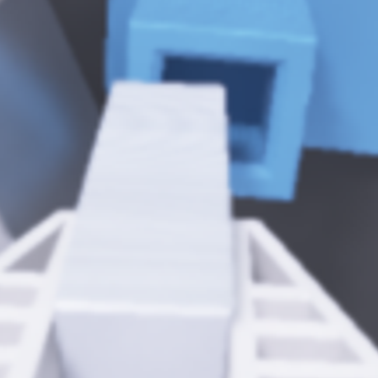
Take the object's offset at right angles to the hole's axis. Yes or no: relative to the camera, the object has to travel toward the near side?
Yes
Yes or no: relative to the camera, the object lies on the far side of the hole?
Yes
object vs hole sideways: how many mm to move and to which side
8.0 mm, right
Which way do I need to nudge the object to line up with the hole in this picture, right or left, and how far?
Right, 8.0 mm
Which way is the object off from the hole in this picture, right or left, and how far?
Left, 8.0 mm
